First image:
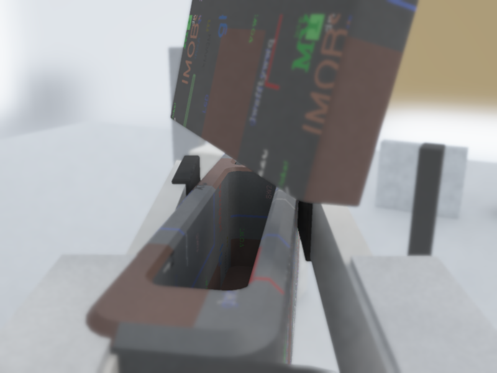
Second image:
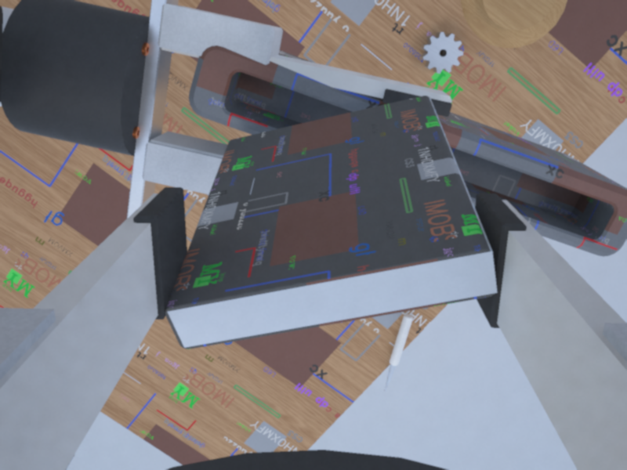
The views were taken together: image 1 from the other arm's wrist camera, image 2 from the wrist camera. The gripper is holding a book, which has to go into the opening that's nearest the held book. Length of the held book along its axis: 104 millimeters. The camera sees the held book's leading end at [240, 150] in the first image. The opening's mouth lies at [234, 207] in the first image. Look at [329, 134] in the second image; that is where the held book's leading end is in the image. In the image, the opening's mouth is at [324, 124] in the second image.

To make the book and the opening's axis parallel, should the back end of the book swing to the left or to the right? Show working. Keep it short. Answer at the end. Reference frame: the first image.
Leading end at [240, 150]
30 mm back along its center line: [269, 23]
If it were straight, that would be at [241, 19]
The difference has a component of 28.0 px to the right
At about 4.43 px/mm, that's 28.0 / 4.43 = 6.3 mm
Its back end leans asin(6.3 / 30) = 12° that way, so its leading end points to the left
Answer: Left
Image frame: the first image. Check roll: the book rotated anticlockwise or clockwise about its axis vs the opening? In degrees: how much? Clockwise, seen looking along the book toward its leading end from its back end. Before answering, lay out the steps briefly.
Across its leading end, its midline runs from [214, 147] to [265, 154]
Matched to the opening, that would run from [213, 144] to [268, 157]
So it's rolled about 33° anticlockwise
Answer: 33° anticlockwise
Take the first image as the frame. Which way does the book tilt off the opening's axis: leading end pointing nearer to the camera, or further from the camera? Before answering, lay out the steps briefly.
If it were straight, the book would be seen about 78° from end-on
It's seen about 81° from end-on
Its back end leans 81 - 78 = 3° further from the camera, so its leading end points nearer to the camera
Answer: Nearer
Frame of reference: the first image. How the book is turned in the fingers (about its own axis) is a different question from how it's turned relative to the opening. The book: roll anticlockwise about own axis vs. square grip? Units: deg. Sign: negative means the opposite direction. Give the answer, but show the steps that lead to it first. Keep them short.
Across its leading end, its midline runs from [214, 147] to [265, 154]
Square in the fingers, that would run from [212, 145] to [267, 155]
So it's rolled about 14° anticlockwise
Answer: 14
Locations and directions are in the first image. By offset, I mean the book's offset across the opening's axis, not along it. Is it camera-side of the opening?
No.
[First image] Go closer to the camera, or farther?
Closer.
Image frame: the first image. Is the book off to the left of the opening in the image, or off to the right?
It's off to the right.
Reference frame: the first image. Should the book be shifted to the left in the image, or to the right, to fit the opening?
It should be shifted to the left.
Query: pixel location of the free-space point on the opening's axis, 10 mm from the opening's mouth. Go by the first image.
[235, 167]
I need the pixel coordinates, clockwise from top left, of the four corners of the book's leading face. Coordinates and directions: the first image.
[168, 117], [209, 124], [364, 208], [300, 202]
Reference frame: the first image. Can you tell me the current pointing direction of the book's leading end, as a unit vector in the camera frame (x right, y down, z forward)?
[-0.22, 0.95, 0.23]
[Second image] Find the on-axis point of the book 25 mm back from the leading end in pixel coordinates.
[329, 162]
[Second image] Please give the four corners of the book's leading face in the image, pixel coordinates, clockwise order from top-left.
[226, 140], [429, 94], [434, 128], [237, 171]
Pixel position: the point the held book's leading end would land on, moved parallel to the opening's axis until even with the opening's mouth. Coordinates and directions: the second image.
[329, 128]
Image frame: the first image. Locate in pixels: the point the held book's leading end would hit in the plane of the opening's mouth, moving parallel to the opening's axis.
[240, 204]
